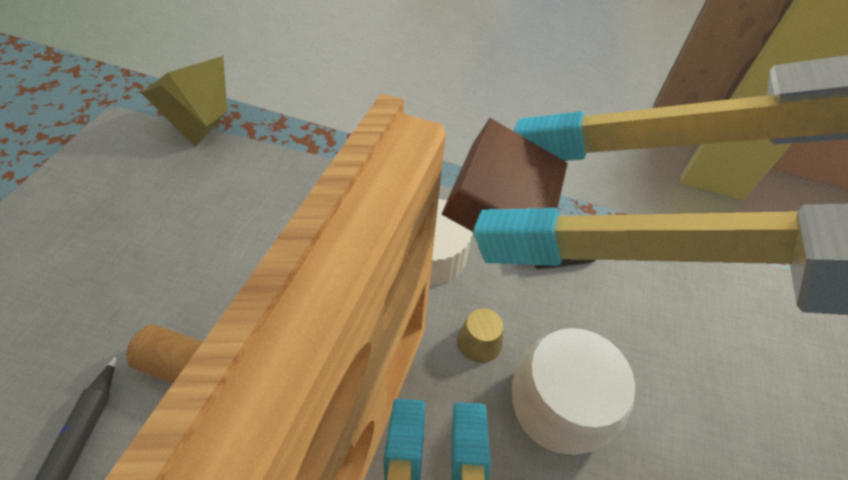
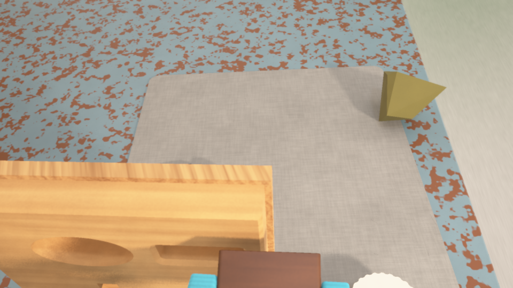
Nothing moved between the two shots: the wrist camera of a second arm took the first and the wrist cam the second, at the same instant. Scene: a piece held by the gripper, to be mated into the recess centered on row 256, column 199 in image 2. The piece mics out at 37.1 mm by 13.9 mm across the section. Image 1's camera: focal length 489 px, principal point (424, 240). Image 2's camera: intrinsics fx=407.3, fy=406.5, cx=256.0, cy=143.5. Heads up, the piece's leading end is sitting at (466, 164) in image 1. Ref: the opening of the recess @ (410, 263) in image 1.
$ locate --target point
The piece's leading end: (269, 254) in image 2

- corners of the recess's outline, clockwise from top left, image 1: (432, 204), (429, 233), (386, 326), (385, 300)
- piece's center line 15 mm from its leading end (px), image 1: (507, 187)
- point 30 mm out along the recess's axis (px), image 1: (504, 294)
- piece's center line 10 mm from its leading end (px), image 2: (268, 281)
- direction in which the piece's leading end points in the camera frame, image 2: [0.04, -0.92, 0.39]
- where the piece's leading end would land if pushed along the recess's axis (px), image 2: (270, 238)
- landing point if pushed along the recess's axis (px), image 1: (446, 158)

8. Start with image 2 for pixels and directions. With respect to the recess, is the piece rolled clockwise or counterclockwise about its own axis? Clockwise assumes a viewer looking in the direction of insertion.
clockwise

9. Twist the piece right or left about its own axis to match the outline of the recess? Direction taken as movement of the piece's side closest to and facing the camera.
left

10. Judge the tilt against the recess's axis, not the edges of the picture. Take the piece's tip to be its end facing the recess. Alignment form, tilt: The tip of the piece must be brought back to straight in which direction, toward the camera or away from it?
The tip must be brought back 19° away from the camera.

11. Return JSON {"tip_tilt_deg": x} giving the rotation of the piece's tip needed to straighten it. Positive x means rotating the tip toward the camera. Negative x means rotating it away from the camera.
{"tip_tilt_deg": -19}

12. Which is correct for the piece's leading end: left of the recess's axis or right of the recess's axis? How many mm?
27.6 mm right

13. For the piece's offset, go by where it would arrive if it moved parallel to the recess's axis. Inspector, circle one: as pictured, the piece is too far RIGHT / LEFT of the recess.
Right

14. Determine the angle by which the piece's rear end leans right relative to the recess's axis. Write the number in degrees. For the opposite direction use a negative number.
3

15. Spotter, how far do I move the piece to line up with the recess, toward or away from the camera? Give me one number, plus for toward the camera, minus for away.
-21.7 mm

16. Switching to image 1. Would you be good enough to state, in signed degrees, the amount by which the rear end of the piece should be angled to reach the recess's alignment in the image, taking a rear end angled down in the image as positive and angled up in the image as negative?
-12°

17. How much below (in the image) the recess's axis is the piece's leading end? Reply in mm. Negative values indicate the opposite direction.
-34.6

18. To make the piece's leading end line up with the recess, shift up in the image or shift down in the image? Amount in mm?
34.6 mm down
